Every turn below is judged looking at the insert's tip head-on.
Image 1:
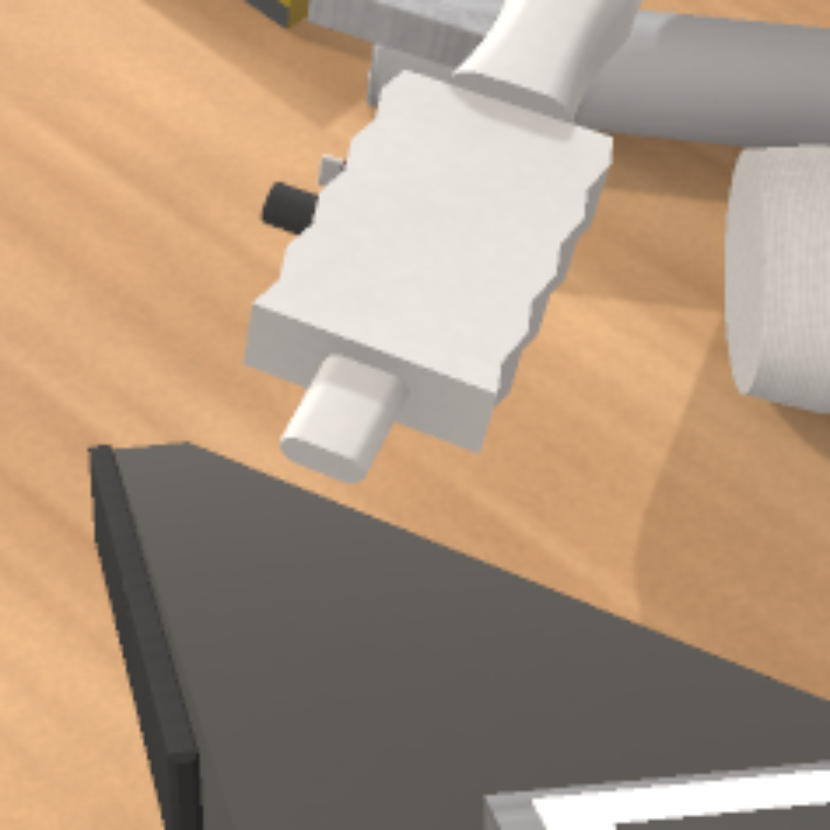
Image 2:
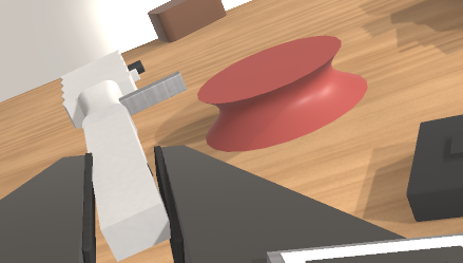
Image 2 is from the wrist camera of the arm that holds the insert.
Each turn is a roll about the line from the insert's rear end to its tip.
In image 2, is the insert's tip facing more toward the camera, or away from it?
away

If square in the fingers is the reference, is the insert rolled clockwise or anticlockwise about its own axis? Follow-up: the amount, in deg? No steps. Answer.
18.5° clockwise
